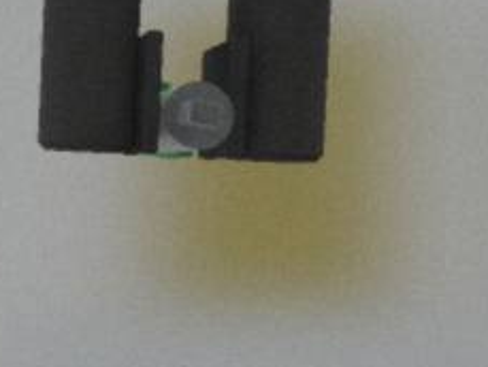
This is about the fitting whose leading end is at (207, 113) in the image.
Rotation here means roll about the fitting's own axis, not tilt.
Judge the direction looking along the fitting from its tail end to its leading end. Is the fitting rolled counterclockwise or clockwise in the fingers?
Counterclockwise
